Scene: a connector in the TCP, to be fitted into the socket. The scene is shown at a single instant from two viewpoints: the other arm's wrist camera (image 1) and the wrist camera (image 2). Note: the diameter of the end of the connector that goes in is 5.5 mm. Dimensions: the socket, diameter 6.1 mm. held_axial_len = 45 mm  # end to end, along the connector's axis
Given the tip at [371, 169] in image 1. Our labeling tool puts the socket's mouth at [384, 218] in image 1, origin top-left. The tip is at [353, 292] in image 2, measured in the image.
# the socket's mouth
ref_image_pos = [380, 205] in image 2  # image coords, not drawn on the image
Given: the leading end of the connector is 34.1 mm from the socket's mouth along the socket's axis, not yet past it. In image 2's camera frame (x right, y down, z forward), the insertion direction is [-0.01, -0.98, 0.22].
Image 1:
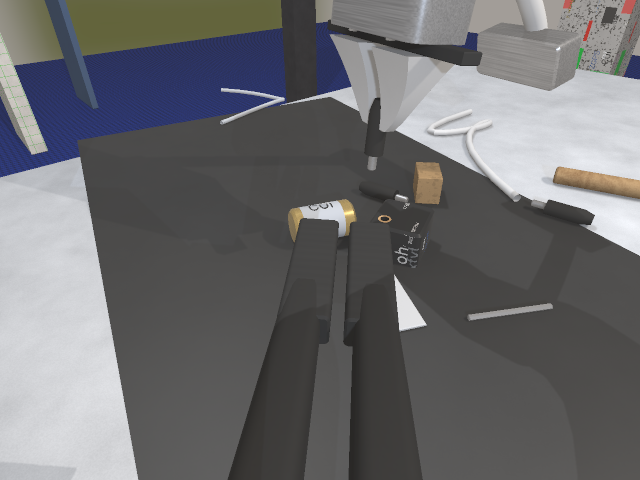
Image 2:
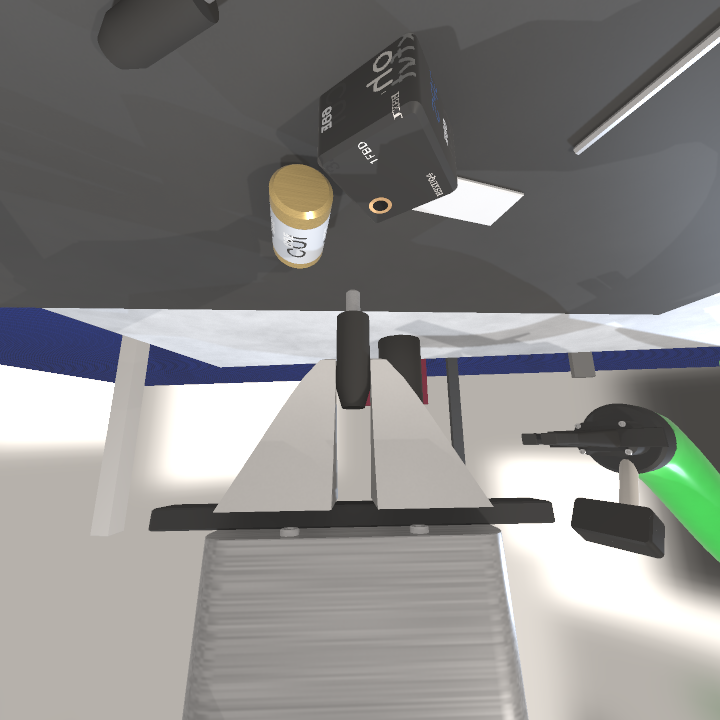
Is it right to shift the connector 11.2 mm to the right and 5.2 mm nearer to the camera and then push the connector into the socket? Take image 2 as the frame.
Not yet. Tilt the connector's back end 5° further from the camera, pivoting on its tip. Then make that move, and slide it straight in.
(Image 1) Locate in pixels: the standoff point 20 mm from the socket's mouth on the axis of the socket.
[387, 193]
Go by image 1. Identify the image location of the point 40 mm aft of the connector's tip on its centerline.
[380, 107]
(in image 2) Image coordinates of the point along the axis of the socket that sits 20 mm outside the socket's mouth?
[381, 251]
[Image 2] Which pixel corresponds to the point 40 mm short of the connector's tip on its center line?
[353, 393]
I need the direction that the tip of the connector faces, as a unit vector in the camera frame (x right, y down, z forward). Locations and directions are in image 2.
[-0.01, -0.95, 0.31]
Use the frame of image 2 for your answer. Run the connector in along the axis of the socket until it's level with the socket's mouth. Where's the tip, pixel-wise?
[352, 215]
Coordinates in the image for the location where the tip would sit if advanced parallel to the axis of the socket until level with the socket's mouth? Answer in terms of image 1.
[368, 214]
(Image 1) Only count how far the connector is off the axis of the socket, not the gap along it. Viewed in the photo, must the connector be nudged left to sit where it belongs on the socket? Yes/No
No
